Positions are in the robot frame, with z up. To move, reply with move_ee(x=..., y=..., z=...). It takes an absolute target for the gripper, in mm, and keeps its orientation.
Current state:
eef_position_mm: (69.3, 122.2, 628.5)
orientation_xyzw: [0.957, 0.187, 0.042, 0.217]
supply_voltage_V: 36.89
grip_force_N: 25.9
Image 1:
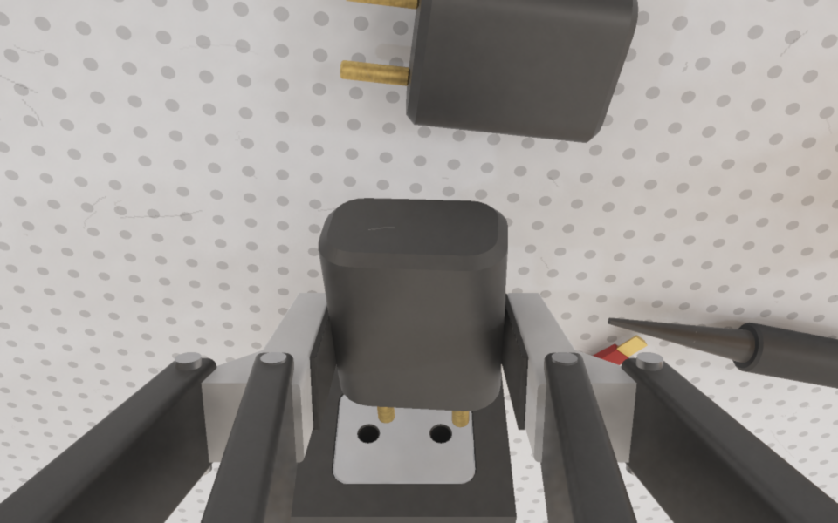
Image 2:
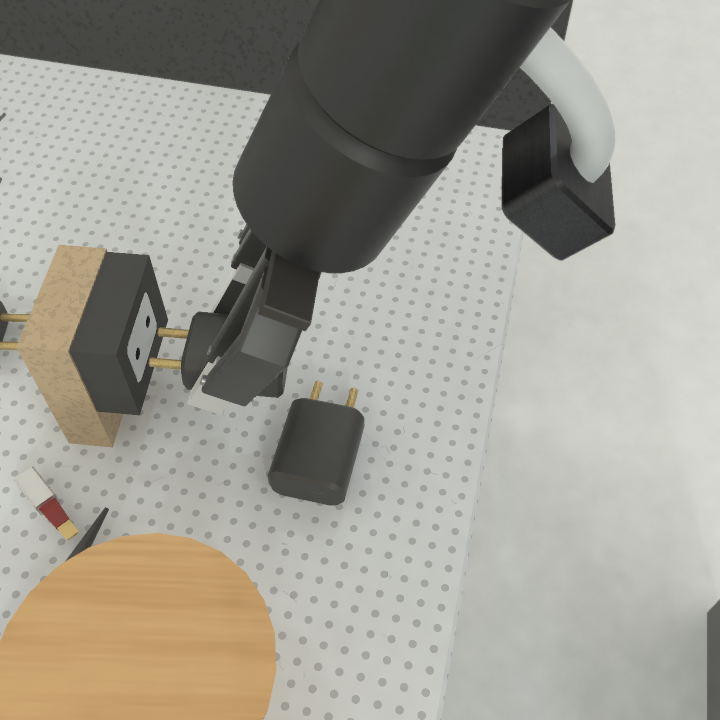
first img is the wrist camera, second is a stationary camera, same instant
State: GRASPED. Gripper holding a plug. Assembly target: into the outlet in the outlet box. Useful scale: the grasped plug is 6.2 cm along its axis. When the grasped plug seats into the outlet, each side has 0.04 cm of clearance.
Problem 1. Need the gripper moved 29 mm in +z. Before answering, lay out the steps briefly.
Now at (69.3, 122.2, 628.5)
Move by (0.0, 0.0, 29.0)
x: 69.3 + 0.0 = 69.3
y: 122.2 + 0.0 = 122.2
z: 628.5 + 29.0 = 657.5
Answer: move_ee(x=69.3, y=122.2, z=657.5)
